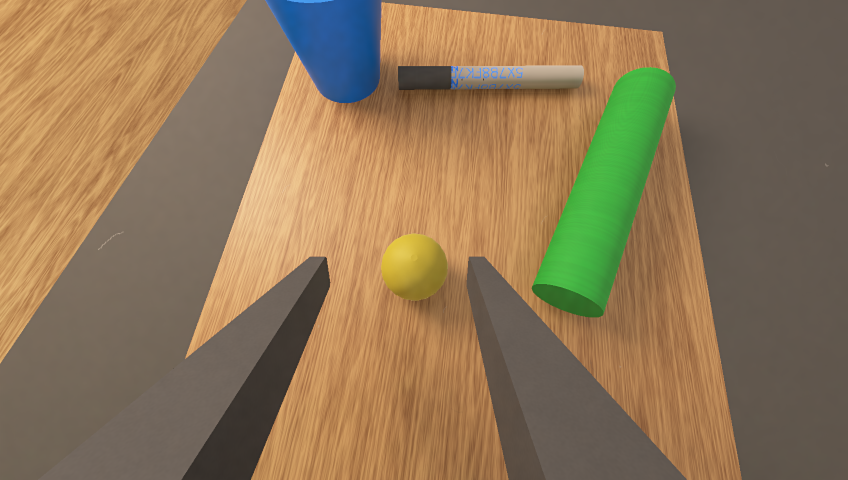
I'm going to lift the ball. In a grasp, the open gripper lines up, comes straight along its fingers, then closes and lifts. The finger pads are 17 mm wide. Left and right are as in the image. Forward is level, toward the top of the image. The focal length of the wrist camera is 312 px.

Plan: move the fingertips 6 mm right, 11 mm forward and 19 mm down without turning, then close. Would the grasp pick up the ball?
Yes.

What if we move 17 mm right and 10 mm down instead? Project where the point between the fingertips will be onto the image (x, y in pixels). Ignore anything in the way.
(433, 275)

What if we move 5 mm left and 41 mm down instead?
(394, 286)
